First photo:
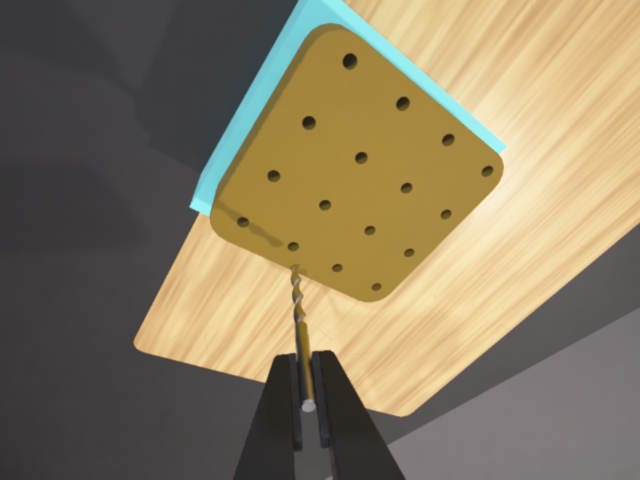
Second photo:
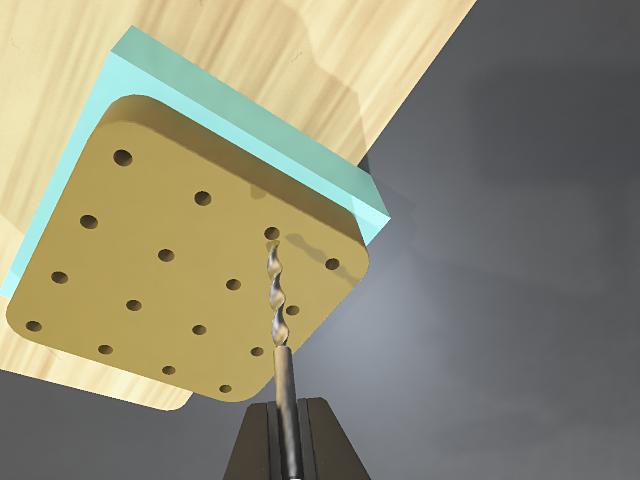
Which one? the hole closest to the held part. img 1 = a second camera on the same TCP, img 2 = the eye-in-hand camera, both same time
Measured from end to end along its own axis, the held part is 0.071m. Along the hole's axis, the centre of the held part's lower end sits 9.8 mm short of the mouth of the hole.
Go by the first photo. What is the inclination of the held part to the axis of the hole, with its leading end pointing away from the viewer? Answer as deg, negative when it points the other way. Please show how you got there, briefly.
If it were straight, the held part would be seen about 39° from end-on
It's seen about 31° from end-on
Its tail end leans 39 - 31 = 8° toward the viewer, so its leading end points away from the viewer
Answer: 8

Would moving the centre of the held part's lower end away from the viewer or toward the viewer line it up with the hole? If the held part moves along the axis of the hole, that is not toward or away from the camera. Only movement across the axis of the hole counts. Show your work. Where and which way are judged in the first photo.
The first photo: leading end at (295, 266), hole at (293, 246)
The second photo: leading end at (272, 242), hole at (272, 233)
Let g be the gap along the axis, d the offset away from the first photo's camera, and s the offset to the right in the first photo
s ≈ 0.0 mm
In the first photo it looks 8.4 mm out along the axis: 0.58 g + 0.81 d = 8.4
In the second photo it looks 2.8 mm out along the axis: 0.56 g - 0.83 d = 2.8
Solving: g = 9.9 mm, d = 3.3 mm
Answer: Toward
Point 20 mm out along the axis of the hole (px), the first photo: (295, 275)
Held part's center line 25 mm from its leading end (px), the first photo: (298, 301)
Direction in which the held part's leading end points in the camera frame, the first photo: [-0.14, -0.45, 0.88]
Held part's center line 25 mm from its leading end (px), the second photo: (278, 306)
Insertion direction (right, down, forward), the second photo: [-0.13, -0.59, 0.80]
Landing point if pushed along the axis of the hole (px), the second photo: (271, 225)
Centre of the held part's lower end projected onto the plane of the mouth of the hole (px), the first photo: (293, 252)
